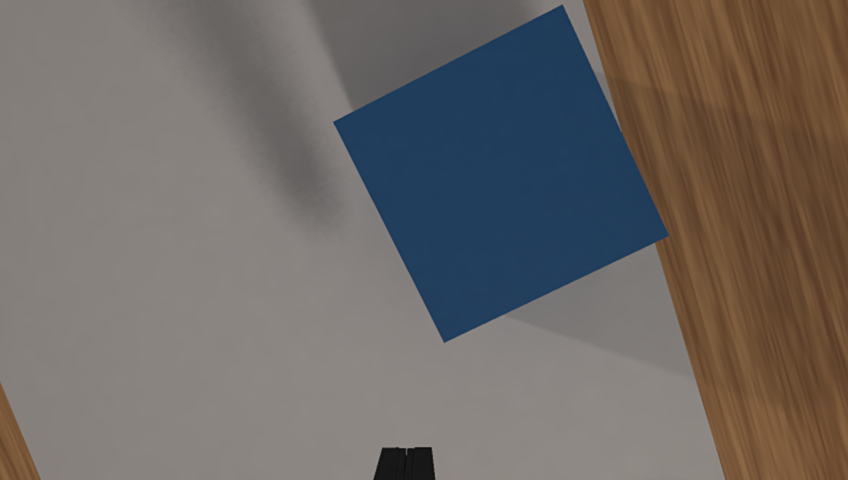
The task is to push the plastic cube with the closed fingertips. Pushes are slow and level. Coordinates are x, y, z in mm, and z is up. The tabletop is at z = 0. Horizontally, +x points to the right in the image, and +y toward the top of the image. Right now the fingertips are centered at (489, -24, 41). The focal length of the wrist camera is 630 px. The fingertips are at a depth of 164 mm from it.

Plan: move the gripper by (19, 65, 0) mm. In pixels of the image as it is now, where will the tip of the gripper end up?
(482, 218)

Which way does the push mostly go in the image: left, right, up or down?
up

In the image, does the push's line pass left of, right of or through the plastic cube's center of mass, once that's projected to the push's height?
Through it

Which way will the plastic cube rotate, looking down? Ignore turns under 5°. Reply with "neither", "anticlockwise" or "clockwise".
neither

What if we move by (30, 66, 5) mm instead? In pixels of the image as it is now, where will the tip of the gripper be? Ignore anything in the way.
(531, 216)

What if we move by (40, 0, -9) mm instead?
(554, 453)
